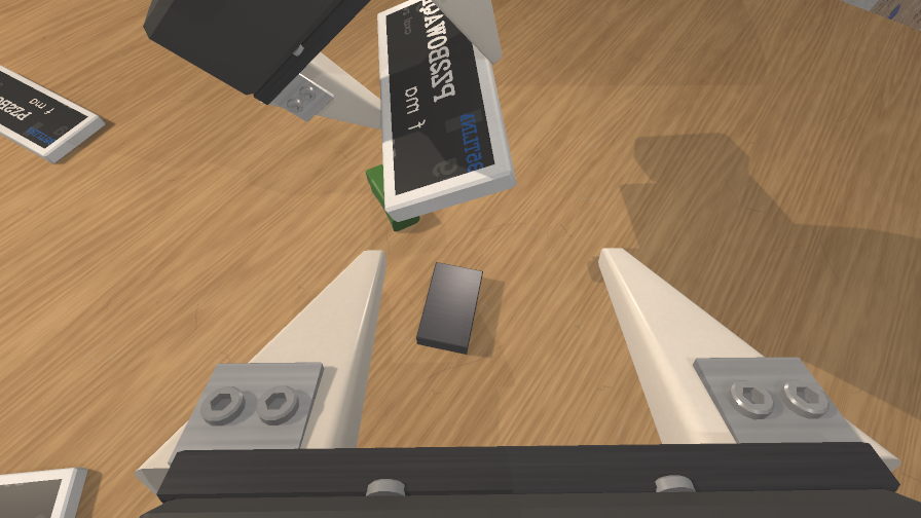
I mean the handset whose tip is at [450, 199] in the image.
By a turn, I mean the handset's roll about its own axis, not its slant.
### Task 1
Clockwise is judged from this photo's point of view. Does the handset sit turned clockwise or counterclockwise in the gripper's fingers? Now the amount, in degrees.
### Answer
clockwise, 19.2 deg
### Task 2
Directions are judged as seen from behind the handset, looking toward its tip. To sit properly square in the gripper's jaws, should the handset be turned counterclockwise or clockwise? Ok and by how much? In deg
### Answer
clockwise, 19.2 deg
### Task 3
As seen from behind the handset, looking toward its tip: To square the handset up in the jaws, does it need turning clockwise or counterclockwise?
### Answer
clockwise
